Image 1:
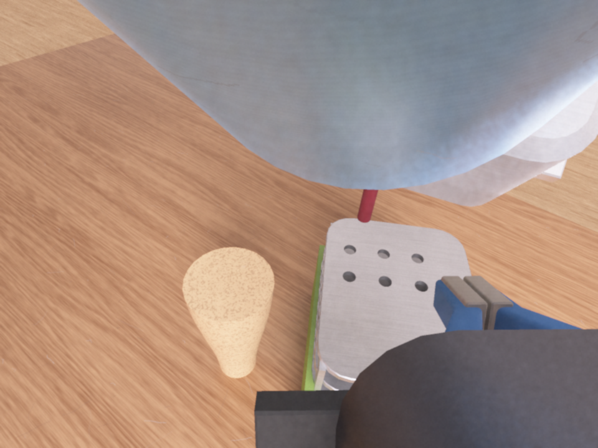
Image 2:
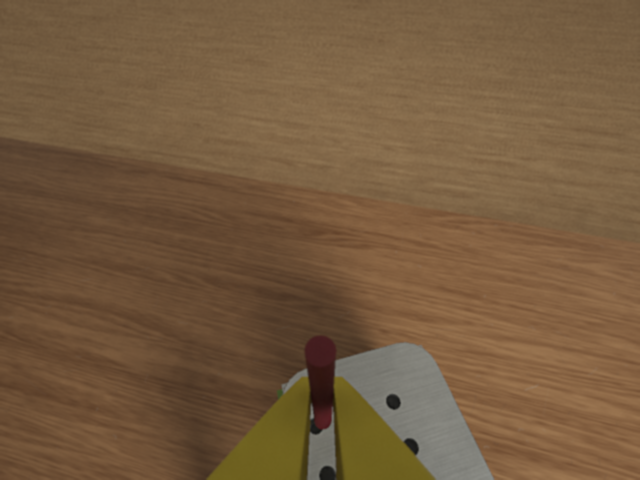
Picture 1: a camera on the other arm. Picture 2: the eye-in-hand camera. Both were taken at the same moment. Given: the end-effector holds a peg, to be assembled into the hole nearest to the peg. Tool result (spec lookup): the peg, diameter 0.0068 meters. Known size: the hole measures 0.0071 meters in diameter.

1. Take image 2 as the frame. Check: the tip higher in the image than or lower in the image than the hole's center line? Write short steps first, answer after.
Tip at (323, 419), hole at (315, 425)
Gap along the axis ≈ 29.0 mm
Pushed straight in, it lands at (322, 432)
Its miss has a component of 7.0 px down in the image
Scale that way ≈ 2.51 px/mm
Offset = 7.0 / 2.51 = 2.8 mm
So: lower
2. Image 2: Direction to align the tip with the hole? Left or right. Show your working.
Tip at (323, 419), hole at (315, 425)
Gap along the axis ≈ 29.0 mm
Pushed straight in, it lands at (322, 432)
Its miss has a component of 7.0 px right
Scale that way ≈ 2.2 px/mm
Offset = 7.0 / 2.2 = 3.2 mm
So: left
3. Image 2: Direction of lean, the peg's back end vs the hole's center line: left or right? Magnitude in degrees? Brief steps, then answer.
Tip at (323, 419)
50 mm back along its center line: (321, 380)
If it were straight, that would be at (323, 380)
The difference has a component of 2.0 px left
At about 3.79 px/mm, that's 2.0 / 3.79 = 0.5 mm
Its back end leans asin(0.5 / 50) = 1° that way, so its tip points right
So: left, 1°
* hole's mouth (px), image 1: (350, 249)
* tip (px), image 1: (363, 218)
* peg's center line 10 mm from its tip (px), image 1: (367, 203)
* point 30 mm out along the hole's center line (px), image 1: (359, 211)
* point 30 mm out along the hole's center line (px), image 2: (314, 410)
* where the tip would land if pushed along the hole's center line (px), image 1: (354, 254)
